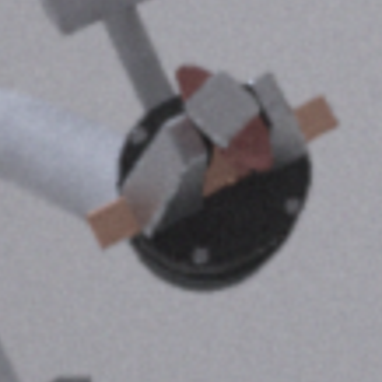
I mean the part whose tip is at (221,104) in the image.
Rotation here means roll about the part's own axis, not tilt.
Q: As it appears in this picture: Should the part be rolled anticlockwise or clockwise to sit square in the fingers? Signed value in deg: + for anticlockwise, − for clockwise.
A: -17
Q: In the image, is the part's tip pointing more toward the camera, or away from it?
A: Toward
